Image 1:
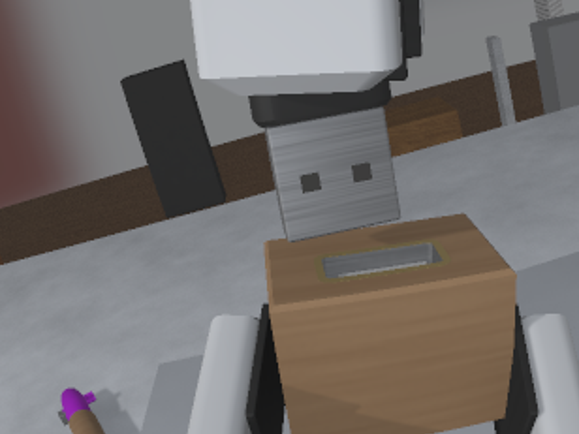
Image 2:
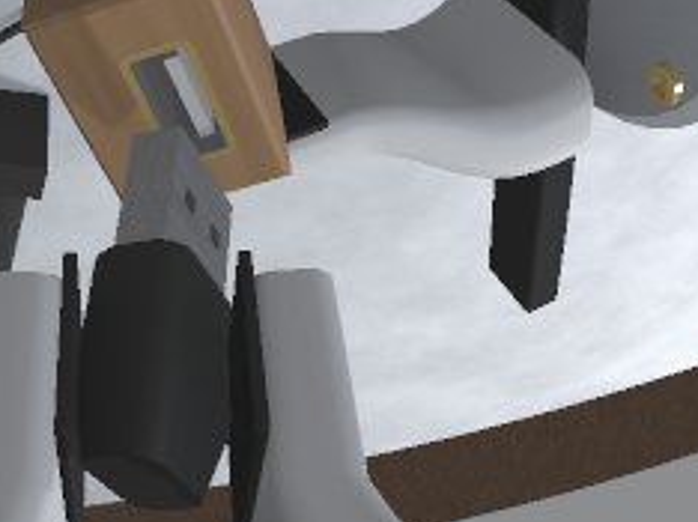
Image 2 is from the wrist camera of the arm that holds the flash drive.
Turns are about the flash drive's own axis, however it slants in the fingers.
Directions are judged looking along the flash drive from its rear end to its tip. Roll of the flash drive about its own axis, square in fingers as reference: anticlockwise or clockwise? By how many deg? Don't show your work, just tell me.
Anticlockwise, 25 degrees
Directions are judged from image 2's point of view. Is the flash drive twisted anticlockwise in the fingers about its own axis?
Yes
